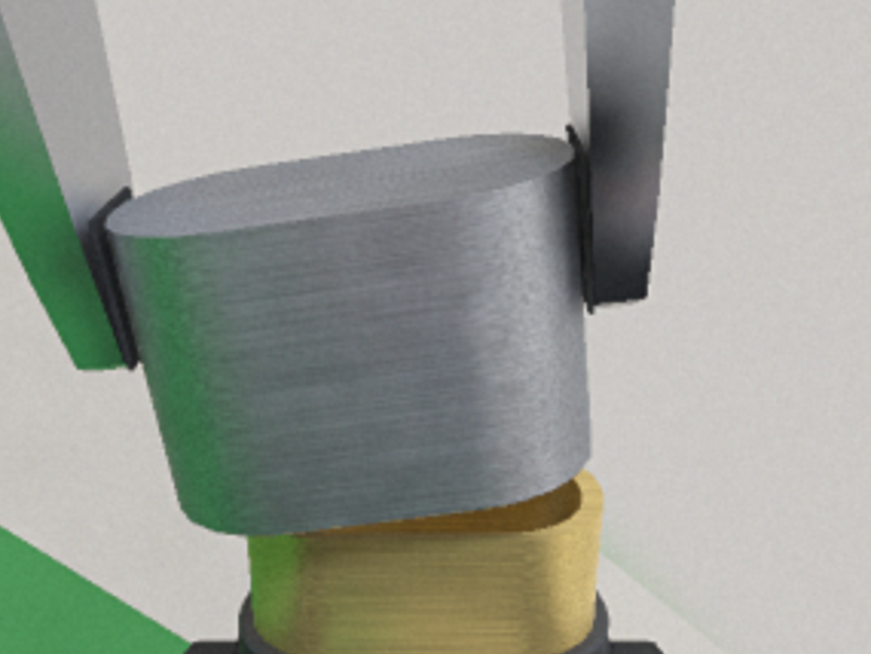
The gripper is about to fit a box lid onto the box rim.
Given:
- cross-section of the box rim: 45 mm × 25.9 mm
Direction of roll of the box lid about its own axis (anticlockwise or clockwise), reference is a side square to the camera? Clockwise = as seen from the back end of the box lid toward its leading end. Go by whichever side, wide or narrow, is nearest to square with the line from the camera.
Clockwise
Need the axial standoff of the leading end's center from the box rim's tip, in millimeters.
5.5
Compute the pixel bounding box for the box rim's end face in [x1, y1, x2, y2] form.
[243, 450, 604, 540]
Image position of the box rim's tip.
[423, 491]
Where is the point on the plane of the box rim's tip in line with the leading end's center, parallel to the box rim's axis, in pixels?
[385, 507]
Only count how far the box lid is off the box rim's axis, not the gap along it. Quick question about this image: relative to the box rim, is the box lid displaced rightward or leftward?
It's displaced leftward.
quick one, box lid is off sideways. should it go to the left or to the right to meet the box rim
to the right
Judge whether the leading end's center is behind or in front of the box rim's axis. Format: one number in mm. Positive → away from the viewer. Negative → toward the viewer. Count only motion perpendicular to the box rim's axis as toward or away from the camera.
-4.2
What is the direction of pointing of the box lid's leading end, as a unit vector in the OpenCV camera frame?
[0.14, 0.84, 0.53]
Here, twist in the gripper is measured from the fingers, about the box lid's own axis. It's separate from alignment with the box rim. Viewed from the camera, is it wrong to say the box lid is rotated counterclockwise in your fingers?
No
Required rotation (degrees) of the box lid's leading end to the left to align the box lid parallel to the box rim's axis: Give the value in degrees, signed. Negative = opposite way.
+8
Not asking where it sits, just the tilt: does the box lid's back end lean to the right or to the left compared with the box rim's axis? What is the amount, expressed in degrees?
8° left
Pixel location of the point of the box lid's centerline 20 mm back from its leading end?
[357, 302]
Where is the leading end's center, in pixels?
[384, 465]
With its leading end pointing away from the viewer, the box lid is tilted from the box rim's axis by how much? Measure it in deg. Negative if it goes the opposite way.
0
